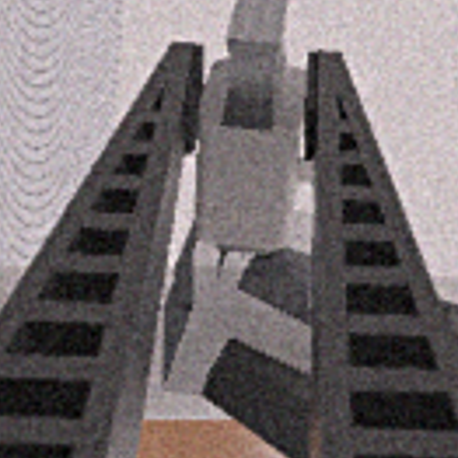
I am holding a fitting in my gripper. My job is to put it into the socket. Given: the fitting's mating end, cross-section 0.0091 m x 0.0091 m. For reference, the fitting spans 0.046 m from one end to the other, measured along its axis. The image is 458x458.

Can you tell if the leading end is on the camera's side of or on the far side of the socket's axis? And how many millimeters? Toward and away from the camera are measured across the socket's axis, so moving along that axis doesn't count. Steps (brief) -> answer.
Leading end at (244, 236), socket at (252, 240)
Gap along the axis ≈ 0.9 mm
Pushed straight in, it lands at (244, 240)
Its miss has a component of 1.0 px towards the camera
Scale that way ≈ 3.02 px/mm
Offset = 1.0 / 3.02 = 0.3 mm
=> Camera's side, 0.3 mm
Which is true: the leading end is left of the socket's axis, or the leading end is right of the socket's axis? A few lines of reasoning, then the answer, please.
Leading end at (244, 236), socket at (252, 240)
Gap along the axis ≈ 0.9 mm
Pushed straight in, it lands at (244, 240)
Its miss has a component of 8.2 px left
Scale that way ≈ 5.68 px/mm
Offset = 8.2 / 5.68 = 1.4 mm
=> Left
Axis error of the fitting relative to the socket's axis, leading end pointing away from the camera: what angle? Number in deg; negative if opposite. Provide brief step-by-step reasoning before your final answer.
If it were straight, the fitting would be seen about 59° from end-on
It's seen about 50° from end-on
Its rear end leans 59 - 50 = 9° towards the camera, so its leading end points away from the camera
=> +9
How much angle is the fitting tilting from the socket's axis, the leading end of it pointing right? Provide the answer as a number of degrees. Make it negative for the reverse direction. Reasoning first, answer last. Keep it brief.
Leading end at (244, 236)
30 mm back along its center line: (254, 94)
If it were straight, that would be at (248, 80)
The difference has a component of 6.8 px right
At about 6.08 px/mm, that's 6.8 / 6.08 = 1.1 mm
Its rear end leans asin(1.1 / 30) = 2° that way, so its leading end points left
=> -2
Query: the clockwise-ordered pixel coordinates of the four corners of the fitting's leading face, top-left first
(223, 218), (271, 223), (265, 255), (216, 249)
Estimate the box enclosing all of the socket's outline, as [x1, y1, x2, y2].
[218, 222, 285, 258]
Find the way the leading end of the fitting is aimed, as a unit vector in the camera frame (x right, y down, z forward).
[-0.10, 0.86, 0.50]
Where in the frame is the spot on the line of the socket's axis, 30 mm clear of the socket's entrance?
(256, 85)
